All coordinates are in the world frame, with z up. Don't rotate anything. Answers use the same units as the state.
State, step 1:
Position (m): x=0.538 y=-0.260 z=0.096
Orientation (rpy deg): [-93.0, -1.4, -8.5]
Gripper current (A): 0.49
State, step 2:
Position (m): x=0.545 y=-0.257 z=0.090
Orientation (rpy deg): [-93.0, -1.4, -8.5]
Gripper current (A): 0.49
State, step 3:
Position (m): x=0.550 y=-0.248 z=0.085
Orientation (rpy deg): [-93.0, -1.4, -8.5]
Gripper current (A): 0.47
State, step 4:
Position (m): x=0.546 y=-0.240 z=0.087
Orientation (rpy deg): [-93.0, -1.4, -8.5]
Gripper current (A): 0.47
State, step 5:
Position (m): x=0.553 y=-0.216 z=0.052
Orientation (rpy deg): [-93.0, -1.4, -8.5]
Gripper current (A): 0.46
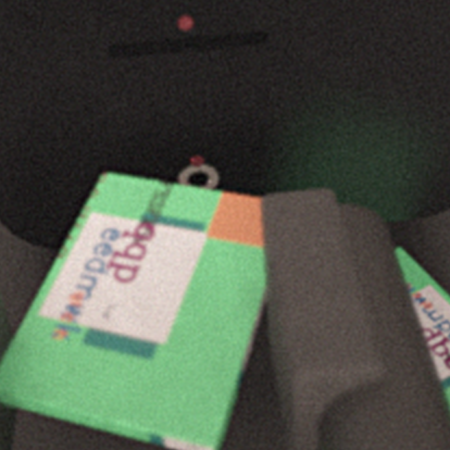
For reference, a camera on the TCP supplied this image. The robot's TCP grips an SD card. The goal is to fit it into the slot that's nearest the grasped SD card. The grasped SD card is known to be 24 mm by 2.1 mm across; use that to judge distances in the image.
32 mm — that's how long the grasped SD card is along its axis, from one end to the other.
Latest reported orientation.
[-93.0, -1.4, -8.5]
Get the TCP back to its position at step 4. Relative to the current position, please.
x=-0.007 y=-0.024 z=0.035
